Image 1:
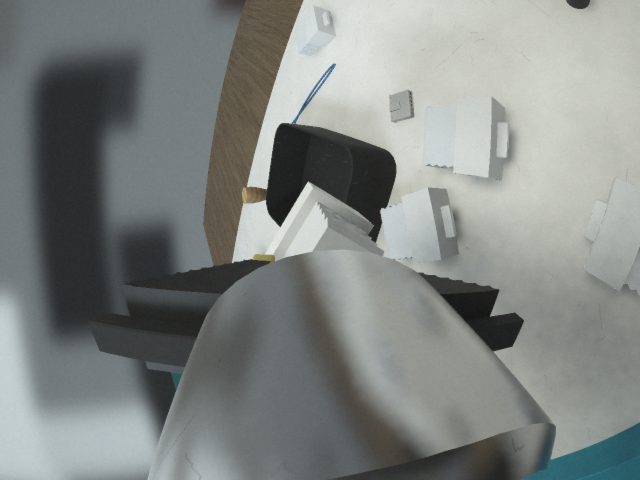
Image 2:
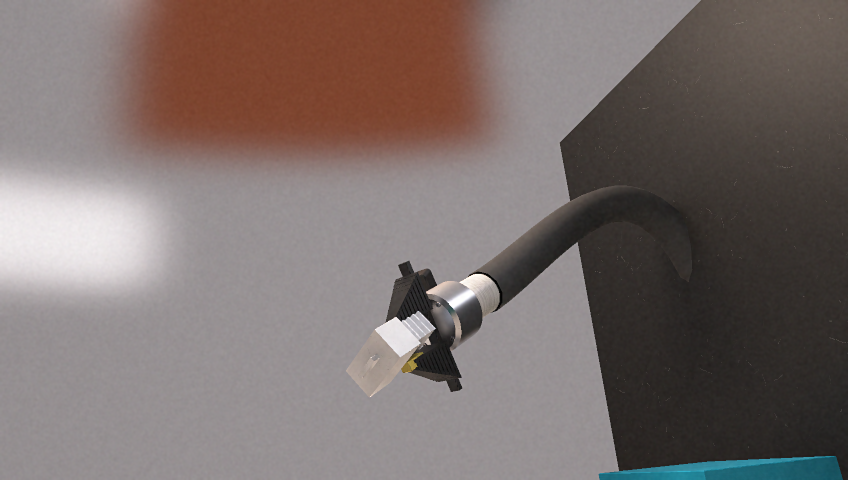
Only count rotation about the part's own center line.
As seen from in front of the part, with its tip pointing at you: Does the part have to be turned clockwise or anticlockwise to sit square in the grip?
Clockwise

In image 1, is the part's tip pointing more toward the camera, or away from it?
Away

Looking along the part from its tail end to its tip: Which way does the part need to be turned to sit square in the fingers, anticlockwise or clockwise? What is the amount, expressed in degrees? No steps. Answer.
28 deg anticlockwise

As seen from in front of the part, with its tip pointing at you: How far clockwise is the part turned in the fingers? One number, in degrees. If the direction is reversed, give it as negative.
-28
